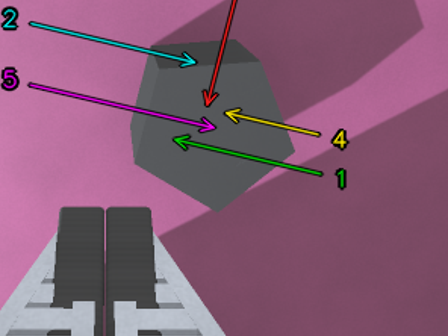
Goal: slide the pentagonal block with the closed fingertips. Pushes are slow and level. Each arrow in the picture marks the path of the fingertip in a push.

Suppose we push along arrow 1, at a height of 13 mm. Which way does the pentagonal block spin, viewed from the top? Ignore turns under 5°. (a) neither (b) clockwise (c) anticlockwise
b
